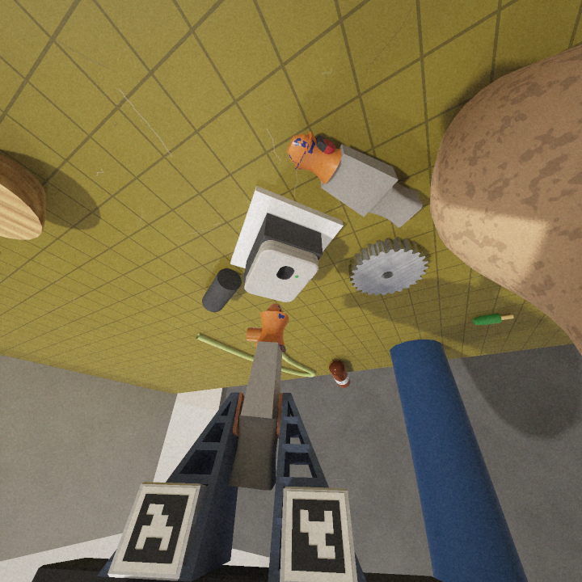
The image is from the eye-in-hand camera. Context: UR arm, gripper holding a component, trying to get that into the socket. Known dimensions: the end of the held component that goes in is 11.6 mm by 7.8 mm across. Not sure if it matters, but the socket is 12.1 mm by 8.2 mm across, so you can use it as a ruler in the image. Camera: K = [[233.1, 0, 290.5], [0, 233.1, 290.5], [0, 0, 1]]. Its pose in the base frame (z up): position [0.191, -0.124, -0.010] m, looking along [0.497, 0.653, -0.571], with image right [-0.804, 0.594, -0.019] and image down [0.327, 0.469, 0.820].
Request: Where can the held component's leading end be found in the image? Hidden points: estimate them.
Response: [276, 306]
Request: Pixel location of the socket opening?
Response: [285, 273]
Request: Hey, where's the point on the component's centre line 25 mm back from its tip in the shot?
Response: [269, 357]
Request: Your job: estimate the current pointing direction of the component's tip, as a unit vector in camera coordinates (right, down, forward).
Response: [0.09, -0.87, 0.49]
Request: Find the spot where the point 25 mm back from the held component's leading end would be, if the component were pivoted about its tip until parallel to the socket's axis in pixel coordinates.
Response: [272, 355]
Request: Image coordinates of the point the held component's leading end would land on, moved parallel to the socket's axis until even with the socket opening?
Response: [278, 266]
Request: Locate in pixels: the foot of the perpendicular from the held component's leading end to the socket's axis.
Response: [283, 312]
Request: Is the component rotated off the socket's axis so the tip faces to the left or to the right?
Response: right
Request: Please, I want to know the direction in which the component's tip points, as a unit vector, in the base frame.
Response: [-0.11, -0.04, -0.99]
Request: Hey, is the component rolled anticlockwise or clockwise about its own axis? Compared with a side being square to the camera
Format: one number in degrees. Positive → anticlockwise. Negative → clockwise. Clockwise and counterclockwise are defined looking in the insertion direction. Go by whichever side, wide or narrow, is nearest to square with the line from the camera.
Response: 10
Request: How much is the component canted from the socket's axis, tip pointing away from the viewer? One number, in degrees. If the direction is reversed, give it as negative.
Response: -6
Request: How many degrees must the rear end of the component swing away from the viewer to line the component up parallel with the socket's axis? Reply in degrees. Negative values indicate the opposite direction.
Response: -6
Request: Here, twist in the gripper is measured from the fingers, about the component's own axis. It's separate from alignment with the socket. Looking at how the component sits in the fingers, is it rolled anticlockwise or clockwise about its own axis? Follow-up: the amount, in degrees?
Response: 0°
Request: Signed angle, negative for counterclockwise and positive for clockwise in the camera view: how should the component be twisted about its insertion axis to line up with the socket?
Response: 27°
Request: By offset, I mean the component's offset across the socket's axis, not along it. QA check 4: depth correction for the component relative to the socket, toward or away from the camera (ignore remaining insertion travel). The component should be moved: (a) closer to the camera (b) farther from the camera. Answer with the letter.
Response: b
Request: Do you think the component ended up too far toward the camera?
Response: Yes
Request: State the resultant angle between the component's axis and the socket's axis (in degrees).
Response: 7
